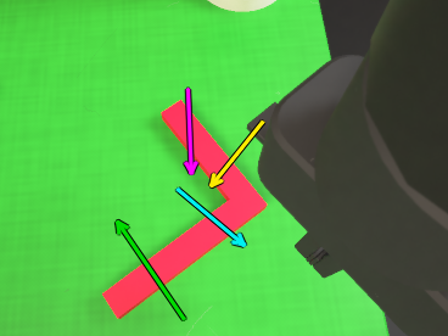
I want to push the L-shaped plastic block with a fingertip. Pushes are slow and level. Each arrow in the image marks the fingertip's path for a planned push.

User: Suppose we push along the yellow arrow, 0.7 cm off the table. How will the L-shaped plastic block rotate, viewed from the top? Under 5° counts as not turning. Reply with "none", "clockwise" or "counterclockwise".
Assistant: none
